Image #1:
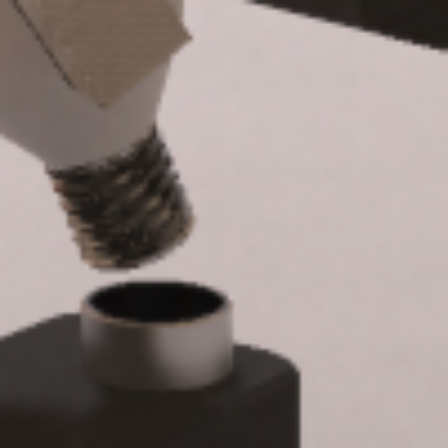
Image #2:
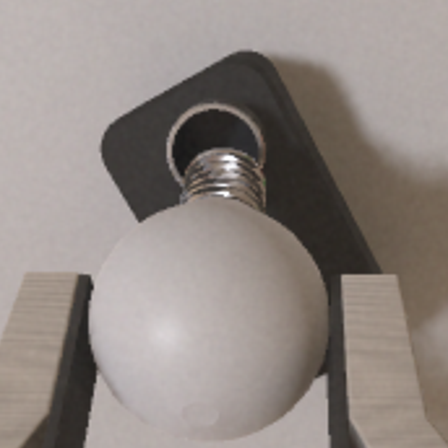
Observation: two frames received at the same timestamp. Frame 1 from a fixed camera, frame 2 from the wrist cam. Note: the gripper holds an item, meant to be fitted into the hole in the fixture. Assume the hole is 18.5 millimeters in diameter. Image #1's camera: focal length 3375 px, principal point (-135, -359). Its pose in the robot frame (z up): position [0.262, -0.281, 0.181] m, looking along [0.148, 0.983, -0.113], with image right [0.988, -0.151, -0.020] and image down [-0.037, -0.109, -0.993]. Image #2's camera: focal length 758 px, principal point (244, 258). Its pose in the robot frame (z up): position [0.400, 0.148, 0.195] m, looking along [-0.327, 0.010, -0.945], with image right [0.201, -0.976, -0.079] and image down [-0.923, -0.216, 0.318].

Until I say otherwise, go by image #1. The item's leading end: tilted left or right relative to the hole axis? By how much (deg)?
right, 18.9°
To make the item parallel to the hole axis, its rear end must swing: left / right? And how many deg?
right, 18.9°
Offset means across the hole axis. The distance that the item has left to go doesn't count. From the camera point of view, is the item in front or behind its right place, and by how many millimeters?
In front, 4 mm
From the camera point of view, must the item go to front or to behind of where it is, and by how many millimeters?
To behind, 4 mm
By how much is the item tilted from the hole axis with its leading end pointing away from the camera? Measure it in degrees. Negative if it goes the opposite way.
+11.4
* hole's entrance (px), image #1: (156, 301)
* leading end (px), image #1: (139, 240)
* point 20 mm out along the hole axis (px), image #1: (155, 160)
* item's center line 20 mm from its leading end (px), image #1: (89, 114)
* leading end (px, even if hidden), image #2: (224, 181)
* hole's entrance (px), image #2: (215, 152)
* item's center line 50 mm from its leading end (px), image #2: (204, 370)
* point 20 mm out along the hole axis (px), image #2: (202, 172)
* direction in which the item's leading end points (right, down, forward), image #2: [0.04, -0.65, 0.76]
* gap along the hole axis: 10 mm
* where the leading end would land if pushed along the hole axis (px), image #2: (229, 171)
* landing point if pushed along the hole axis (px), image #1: (140, 311)
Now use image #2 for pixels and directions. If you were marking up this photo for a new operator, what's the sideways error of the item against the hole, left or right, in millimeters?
Right, 3 mm
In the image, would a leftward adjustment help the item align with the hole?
Yes
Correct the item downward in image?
No
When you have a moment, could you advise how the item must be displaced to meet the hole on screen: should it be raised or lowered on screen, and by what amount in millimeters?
Raised, 4 mm
